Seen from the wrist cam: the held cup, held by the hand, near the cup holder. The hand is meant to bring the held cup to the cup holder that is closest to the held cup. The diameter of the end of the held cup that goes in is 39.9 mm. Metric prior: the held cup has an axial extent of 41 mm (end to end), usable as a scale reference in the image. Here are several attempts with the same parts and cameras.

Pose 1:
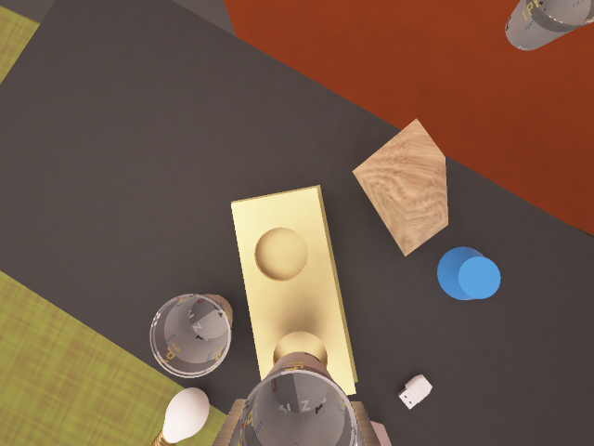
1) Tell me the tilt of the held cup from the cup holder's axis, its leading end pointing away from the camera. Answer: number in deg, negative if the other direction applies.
0
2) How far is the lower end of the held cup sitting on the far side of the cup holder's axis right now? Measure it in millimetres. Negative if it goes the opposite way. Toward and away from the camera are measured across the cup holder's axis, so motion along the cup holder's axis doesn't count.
0
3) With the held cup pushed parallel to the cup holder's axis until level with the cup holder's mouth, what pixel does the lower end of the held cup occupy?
(300, 359)
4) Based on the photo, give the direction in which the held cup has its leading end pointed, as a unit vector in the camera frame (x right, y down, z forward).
[0.02, 0.05, 1.00]

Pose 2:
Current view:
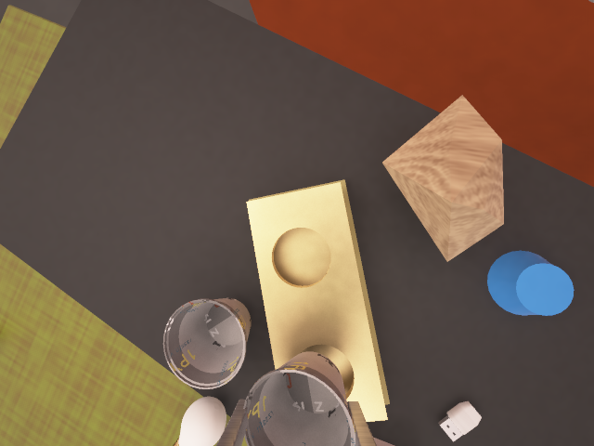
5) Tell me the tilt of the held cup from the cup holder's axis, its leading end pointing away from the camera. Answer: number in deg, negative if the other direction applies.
-1
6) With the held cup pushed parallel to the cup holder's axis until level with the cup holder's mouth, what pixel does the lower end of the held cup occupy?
(314, 374)
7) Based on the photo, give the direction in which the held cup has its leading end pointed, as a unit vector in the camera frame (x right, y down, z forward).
[0.27, 0.04, 0.96]

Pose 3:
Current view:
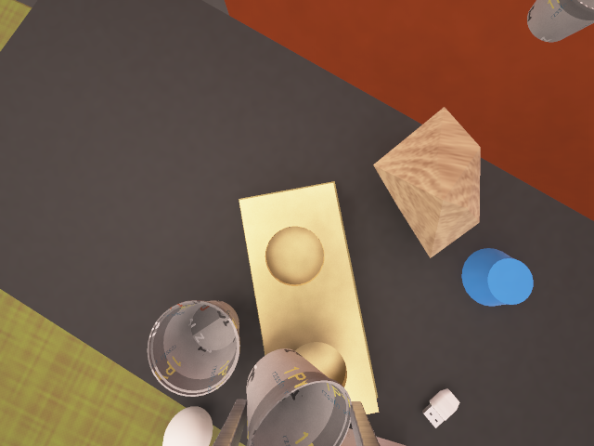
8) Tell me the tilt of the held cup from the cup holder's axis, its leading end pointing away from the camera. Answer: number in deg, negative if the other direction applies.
-14
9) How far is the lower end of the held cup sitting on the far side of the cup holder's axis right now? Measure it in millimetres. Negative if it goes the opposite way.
-3
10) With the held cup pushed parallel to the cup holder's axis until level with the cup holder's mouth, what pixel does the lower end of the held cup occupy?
(278, 367)
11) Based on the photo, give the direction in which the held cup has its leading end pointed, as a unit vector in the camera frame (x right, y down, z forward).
[-0.43, -0.16, 0.89]

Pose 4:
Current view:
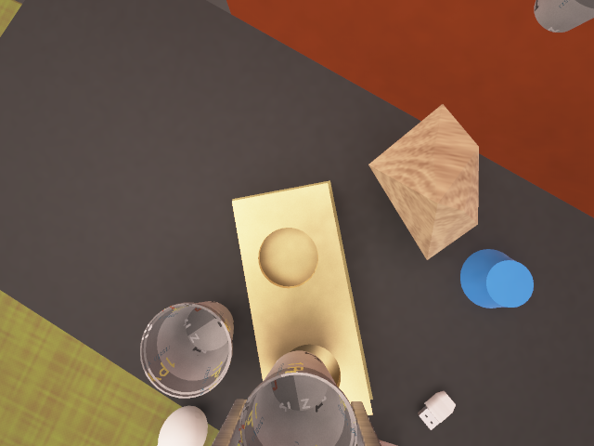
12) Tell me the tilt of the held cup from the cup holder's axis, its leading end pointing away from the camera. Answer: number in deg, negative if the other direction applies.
-2
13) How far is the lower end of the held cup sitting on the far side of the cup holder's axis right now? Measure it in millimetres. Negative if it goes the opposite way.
-1
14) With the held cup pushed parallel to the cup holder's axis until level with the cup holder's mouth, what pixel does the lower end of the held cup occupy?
(299, 374)
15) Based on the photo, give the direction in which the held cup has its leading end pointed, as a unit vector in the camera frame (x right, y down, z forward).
[0.02, 0.02, 1.00]

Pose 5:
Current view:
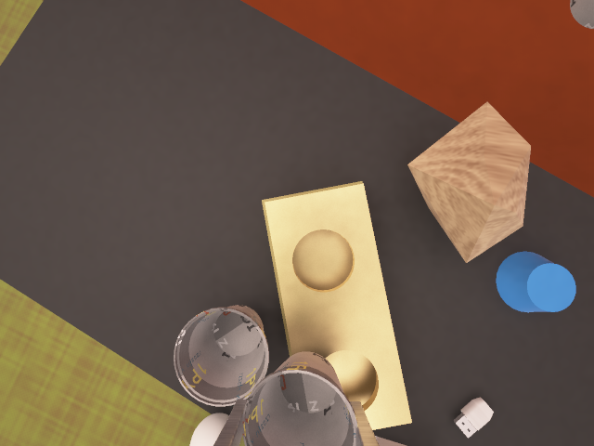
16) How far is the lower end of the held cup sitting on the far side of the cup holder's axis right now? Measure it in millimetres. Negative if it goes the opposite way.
-6
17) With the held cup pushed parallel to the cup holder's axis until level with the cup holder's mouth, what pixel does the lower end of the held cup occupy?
(308, 379)
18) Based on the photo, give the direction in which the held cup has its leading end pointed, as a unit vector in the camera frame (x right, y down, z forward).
[0.15, 0.05, 0.99]

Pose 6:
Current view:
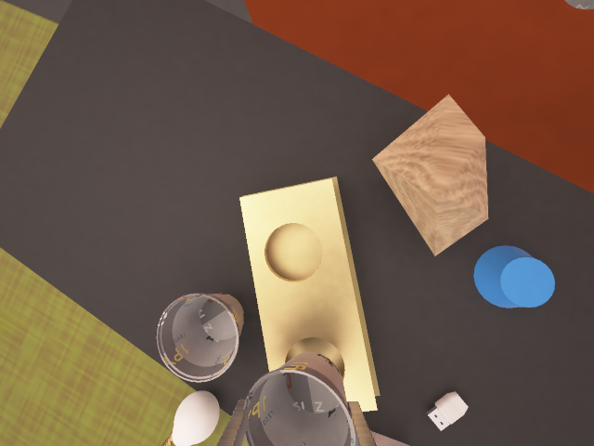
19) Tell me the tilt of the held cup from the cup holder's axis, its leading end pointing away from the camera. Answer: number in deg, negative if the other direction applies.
-2
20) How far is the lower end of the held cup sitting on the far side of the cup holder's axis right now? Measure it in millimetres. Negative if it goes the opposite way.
3
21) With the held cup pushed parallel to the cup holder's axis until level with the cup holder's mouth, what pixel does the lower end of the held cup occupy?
(314, 372)
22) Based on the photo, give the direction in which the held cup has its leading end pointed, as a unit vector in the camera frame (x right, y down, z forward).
[0.27, 0.04, 0.96]
